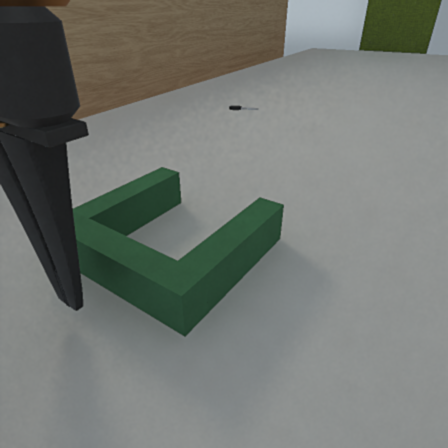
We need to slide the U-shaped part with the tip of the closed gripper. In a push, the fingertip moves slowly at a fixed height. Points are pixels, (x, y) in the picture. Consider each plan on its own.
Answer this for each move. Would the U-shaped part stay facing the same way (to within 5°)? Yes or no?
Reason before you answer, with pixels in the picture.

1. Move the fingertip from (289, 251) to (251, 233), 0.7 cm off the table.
Center of mass: (159, 239)
Looking along the push, its line passes 6.5 cm right of the center of mass.
Pushing on the right turns it counterclockwise.
Answer: No

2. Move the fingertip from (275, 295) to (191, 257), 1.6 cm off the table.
Center of mass: (159, 239)
Looking along the push, its line passes 0.2 cm left of the center of mass.
That leaves almost no lever to turn it.
Answer: Yes
